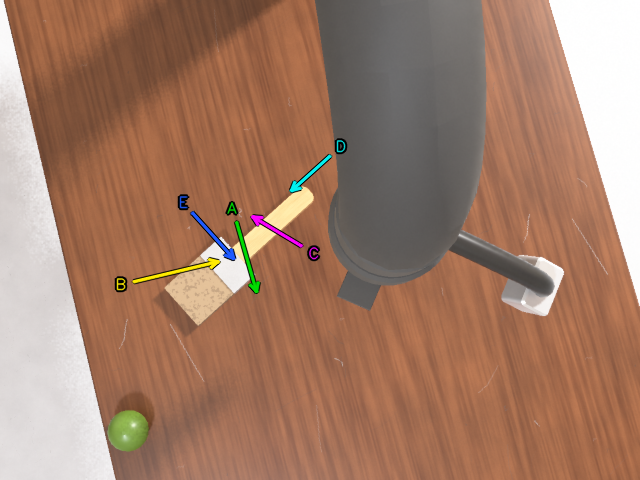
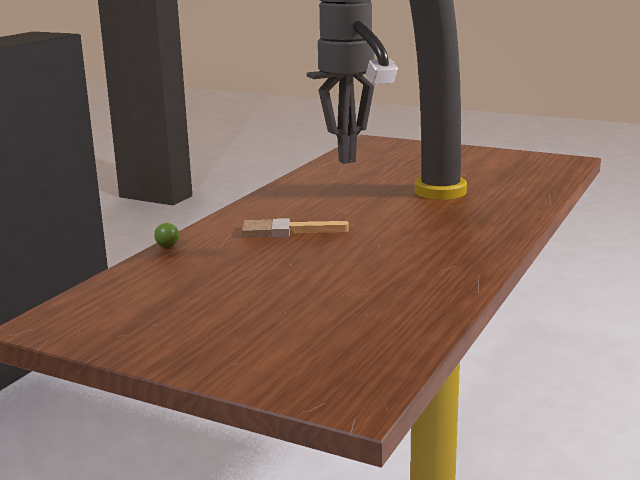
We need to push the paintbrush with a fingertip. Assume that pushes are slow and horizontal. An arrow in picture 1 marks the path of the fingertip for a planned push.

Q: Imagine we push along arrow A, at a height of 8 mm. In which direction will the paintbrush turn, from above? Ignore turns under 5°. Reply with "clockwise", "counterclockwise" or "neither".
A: clockwise
